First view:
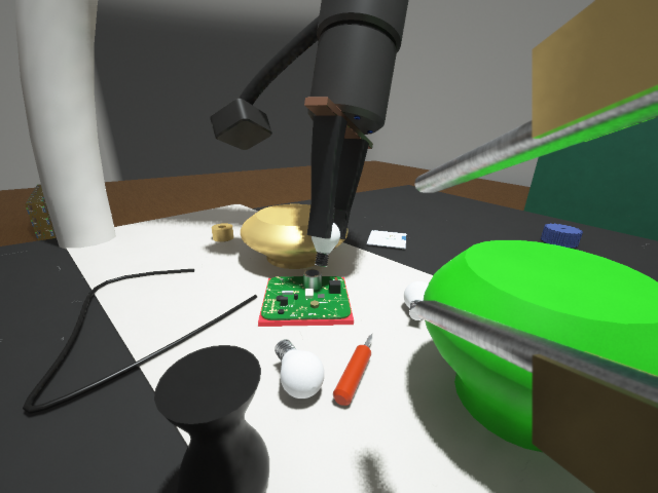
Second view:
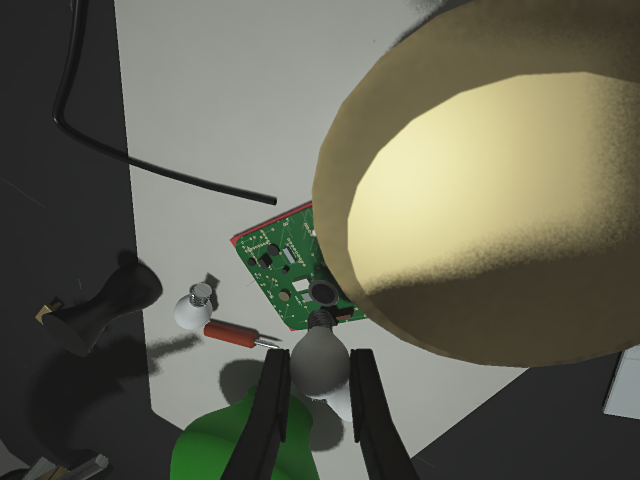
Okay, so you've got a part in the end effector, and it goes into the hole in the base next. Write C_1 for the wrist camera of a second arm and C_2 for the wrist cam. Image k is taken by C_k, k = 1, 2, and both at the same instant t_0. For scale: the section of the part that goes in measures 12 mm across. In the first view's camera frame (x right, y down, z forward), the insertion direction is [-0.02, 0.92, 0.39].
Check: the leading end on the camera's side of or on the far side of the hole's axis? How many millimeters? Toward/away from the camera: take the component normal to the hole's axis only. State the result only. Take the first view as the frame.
camera's side, 2 mm

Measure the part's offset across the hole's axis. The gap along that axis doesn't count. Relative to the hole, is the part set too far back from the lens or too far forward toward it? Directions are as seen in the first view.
Too far forward toward the lens, 2 mm.

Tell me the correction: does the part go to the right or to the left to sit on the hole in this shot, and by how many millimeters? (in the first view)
To the left, 7 millimeters

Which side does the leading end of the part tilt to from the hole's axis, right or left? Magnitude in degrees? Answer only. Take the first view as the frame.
left, 8°

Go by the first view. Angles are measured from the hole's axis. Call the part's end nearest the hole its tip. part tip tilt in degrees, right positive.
-8

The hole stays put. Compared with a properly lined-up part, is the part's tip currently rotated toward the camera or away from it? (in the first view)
The tip is rotated 18° toward the camera.

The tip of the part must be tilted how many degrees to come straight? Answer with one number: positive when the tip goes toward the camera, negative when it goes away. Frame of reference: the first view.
-18°

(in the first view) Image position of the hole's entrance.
(312, 272)

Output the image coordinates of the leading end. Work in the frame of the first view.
(320, 265)

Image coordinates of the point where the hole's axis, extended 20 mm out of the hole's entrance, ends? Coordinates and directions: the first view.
(312, 252)

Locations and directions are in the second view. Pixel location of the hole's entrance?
(322, 294)

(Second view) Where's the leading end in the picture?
(320, 317)

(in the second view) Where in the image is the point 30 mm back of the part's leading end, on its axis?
(320, 370)

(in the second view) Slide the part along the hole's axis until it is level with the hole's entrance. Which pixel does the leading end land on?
(325, 305)

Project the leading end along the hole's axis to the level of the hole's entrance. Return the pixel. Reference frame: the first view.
(320, 274)

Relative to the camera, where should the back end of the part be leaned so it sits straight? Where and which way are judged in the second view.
Away from the camera

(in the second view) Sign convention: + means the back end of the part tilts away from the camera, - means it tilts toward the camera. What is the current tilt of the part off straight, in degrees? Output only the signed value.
-7

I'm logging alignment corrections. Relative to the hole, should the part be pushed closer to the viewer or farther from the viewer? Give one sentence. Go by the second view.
It should be pushed closer to the viewer.

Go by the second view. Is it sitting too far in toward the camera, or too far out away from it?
Too far out away from it
